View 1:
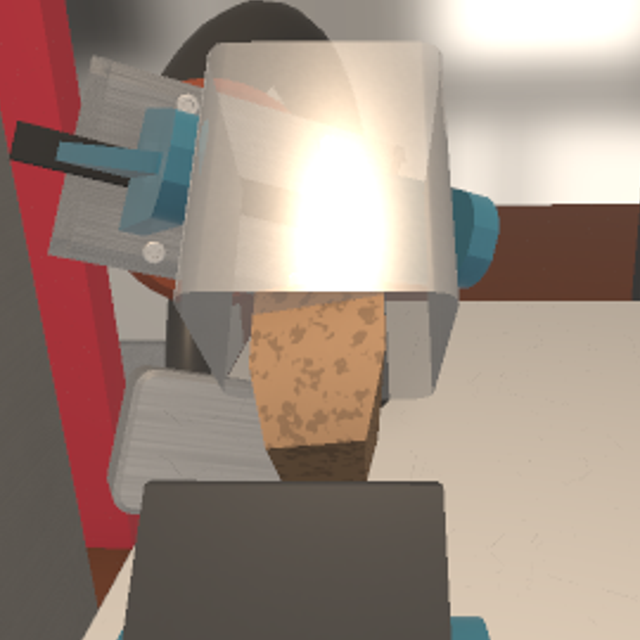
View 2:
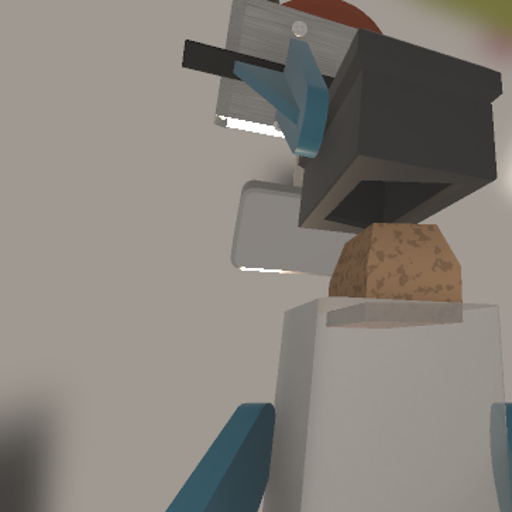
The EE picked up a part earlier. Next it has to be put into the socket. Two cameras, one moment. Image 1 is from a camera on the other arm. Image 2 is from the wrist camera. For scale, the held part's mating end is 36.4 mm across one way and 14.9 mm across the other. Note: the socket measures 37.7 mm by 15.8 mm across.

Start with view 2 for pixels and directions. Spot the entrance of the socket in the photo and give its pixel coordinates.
[380, 208]

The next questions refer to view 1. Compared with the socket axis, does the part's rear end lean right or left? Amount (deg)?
0 deg

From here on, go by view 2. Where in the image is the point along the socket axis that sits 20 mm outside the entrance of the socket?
[376, 305]

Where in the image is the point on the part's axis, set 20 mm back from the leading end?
[379, 339]

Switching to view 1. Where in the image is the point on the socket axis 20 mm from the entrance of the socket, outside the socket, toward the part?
[317, 358]

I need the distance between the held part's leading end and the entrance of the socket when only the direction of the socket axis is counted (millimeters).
6

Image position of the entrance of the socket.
[311, 521]

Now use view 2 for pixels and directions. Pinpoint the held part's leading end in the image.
[383, 236]

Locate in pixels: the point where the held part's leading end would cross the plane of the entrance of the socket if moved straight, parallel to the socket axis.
[384, 208]

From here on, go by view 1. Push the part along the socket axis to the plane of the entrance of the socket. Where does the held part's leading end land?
[318, 522]

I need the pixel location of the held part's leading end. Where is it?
[320, 467]

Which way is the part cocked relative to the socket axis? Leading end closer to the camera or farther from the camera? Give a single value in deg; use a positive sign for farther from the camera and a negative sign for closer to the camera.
0

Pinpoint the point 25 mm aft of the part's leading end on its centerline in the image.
[325, 282]
